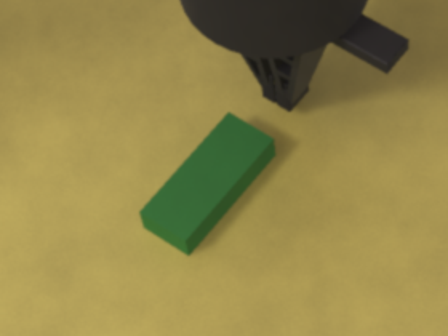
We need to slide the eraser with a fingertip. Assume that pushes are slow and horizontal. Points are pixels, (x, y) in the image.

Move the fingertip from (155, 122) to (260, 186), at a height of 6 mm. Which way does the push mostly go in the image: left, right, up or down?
right

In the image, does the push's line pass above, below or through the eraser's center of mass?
Above it

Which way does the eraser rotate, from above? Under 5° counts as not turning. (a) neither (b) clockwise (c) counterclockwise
b
